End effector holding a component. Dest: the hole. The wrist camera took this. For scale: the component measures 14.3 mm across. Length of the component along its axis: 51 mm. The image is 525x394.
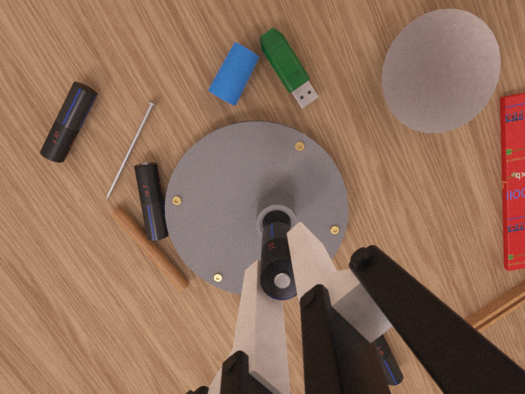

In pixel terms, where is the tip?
[277, 236]
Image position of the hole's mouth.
[276, 224]
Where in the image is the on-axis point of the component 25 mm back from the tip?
[279, 254]
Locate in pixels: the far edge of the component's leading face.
[279, 251]
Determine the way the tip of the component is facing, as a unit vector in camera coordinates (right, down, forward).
[0.01, -0.15, 0.99]
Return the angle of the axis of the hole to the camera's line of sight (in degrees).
21°
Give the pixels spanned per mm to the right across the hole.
1.7
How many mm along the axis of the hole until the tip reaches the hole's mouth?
39 mm
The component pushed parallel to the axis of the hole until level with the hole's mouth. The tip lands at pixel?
[274, 210]
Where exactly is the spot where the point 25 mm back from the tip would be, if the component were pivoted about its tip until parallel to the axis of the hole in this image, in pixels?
[280, 261]
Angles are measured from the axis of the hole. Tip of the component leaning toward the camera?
No
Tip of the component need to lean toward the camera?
Yes
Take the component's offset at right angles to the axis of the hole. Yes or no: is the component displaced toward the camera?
Yes
